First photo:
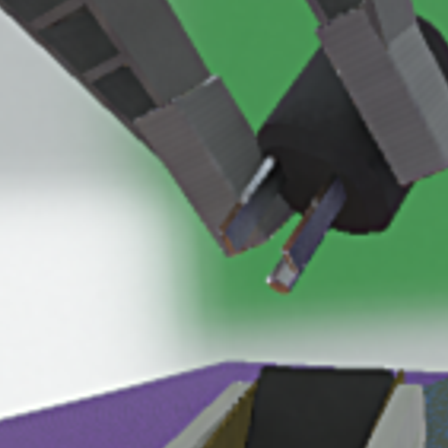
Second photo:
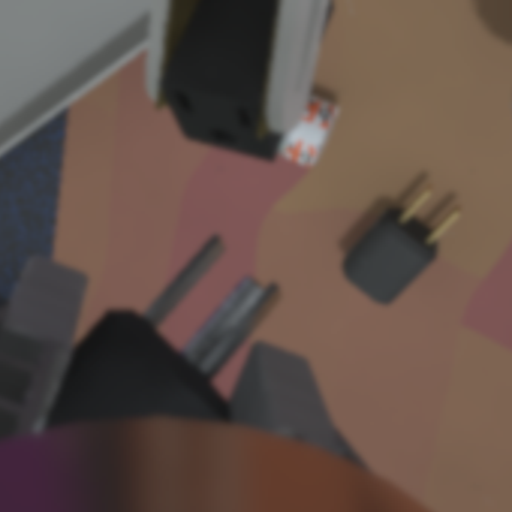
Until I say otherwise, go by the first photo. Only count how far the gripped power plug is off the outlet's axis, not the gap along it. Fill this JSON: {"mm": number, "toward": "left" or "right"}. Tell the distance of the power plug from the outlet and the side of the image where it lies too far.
{"mm": 15.2, "toward": "left"}
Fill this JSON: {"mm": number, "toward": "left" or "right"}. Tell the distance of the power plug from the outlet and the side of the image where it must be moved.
{"mm": 15.2, "toward": "right"}
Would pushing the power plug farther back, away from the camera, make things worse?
Yes
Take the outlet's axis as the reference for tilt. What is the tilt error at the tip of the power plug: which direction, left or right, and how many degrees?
Left, 20°
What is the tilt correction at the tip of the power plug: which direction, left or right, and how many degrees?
Right, 20°
